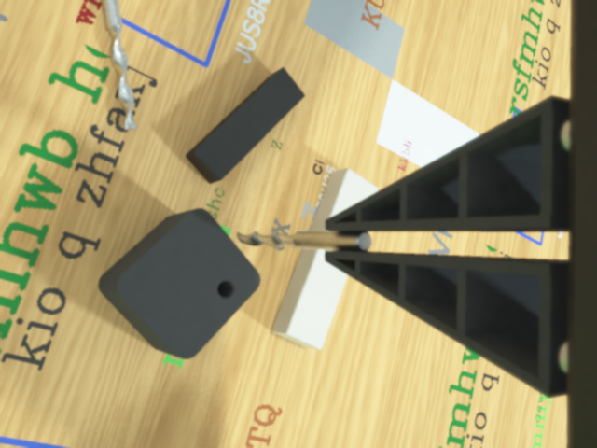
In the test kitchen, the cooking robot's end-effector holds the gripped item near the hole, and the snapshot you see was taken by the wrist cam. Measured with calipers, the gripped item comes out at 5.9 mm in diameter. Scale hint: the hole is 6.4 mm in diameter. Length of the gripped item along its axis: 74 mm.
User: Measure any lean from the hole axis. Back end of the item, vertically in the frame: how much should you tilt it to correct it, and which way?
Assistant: 4°, up

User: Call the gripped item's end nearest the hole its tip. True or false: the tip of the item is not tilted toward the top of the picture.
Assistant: False

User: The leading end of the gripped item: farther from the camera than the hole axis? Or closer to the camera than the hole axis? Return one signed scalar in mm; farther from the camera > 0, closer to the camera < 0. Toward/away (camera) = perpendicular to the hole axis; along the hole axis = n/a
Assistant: 5.8

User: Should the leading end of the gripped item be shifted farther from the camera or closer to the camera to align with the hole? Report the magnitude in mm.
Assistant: 5.8 mm closer

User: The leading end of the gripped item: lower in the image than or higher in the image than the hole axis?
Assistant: higher

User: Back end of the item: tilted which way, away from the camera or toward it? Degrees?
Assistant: Away from the camera, 2°
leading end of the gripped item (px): (241, 238)
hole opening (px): (225, 289)
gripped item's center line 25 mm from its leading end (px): (274, 239)
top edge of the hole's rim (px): (225, 280)
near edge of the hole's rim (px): (218, 289)
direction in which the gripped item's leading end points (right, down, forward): [-0.55, 0.01, 0.83]
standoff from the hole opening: 3.1 mm
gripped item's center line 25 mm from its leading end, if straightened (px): (272, 234)
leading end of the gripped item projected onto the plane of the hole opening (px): (237, 238)
